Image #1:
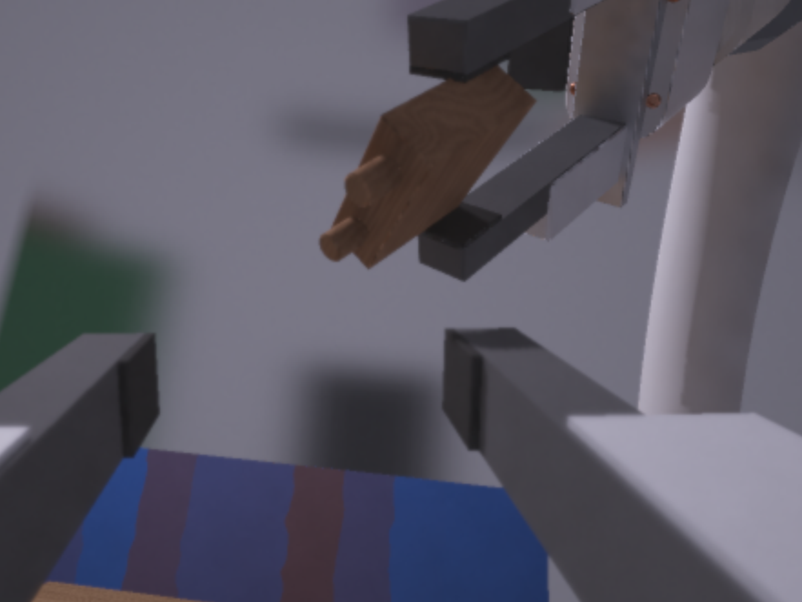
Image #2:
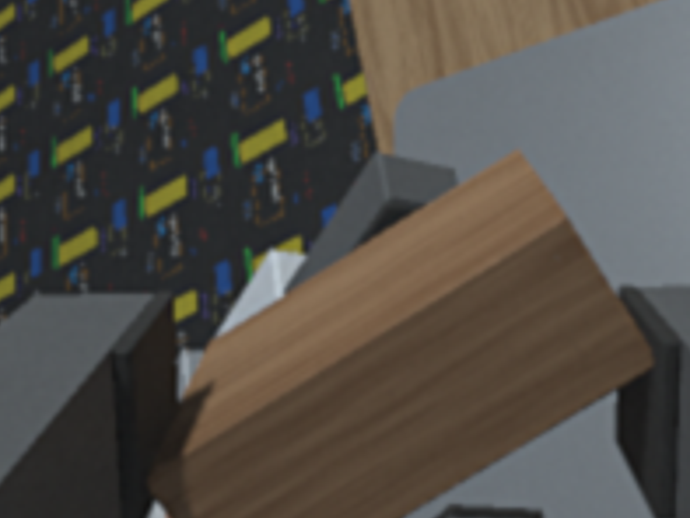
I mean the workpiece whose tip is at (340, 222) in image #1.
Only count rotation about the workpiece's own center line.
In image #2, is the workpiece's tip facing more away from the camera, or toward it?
away
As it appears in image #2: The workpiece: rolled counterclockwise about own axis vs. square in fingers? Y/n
yes
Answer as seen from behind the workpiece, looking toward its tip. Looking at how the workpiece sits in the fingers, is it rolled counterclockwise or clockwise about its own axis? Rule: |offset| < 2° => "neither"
counterclockwise
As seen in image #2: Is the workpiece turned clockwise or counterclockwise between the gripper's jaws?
counterclockwise
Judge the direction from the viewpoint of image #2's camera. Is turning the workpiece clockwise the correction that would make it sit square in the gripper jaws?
yes
